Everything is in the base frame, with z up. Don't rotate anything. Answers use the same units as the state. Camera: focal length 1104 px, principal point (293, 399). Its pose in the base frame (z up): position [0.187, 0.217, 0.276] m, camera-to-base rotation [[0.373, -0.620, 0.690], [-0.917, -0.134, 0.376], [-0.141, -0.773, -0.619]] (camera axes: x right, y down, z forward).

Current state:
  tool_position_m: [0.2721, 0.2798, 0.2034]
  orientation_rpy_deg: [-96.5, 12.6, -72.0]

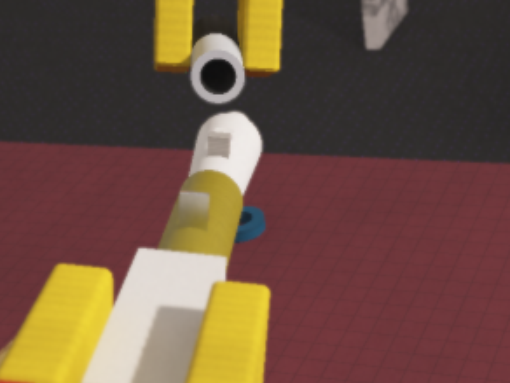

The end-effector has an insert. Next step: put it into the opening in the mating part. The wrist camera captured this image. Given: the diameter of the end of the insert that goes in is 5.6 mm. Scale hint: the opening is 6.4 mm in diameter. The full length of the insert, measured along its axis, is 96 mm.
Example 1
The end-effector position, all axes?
[0.2721, 0.2798, 0.2034]
